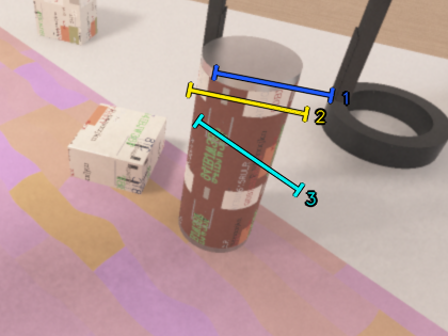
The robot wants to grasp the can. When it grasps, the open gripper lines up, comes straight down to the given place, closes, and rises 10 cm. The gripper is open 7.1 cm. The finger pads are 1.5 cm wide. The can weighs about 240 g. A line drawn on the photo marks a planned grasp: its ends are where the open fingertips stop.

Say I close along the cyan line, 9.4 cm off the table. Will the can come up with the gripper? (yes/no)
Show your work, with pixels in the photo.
Open fingertips: [198, 121] and [298, 189]
Way in: a finger hits the can at [216, 55].
Answer: no
